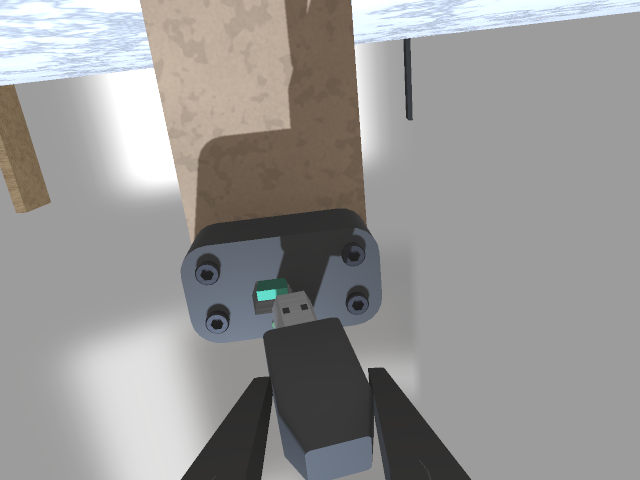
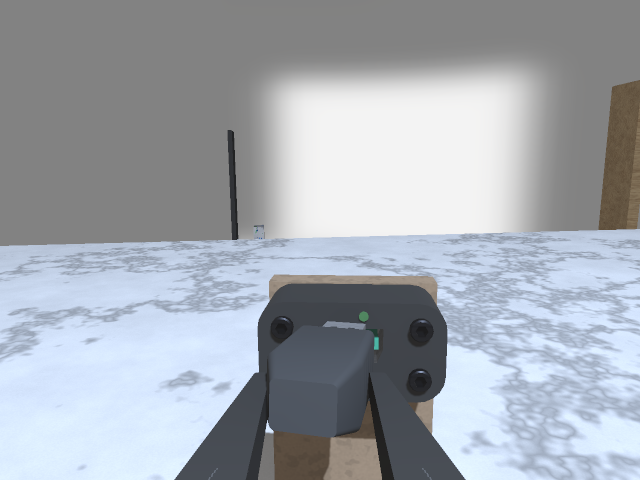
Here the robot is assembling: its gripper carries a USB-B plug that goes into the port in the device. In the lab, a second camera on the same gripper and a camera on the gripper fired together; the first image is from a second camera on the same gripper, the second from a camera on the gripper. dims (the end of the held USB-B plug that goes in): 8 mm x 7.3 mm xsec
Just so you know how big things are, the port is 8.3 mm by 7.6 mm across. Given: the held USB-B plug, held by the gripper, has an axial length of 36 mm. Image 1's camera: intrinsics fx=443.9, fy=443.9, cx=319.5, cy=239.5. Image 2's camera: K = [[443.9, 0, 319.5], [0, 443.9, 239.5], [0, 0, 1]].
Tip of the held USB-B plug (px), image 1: (291, 307)
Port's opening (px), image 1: (272, 296)
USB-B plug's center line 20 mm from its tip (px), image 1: (313, 376)
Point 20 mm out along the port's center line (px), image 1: (271, 350)
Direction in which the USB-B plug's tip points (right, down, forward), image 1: [-0.23, -0.44, 0.87]
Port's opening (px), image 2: (363, 345)
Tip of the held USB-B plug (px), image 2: (346, 339)
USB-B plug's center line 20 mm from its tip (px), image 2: (327, 369)
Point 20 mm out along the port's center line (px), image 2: (365, 393)
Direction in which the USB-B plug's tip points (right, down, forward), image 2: [0.21, -0.02, 0.98]
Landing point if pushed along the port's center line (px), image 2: (346, 336)
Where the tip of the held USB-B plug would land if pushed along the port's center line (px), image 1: (291, 302)

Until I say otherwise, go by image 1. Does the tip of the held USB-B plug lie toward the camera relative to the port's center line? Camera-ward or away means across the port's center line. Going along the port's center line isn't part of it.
No

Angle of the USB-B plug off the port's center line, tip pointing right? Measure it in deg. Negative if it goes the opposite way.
-8.4

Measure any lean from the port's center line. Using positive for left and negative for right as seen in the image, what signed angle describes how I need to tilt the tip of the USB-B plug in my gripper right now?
-8.4°

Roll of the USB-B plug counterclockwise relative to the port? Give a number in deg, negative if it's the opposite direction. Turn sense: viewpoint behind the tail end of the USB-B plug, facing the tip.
-0.8

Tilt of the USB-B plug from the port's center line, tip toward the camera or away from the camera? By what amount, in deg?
Toward, 7.3°

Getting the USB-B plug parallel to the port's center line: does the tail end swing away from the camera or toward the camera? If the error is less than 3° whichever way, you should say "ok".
Toward
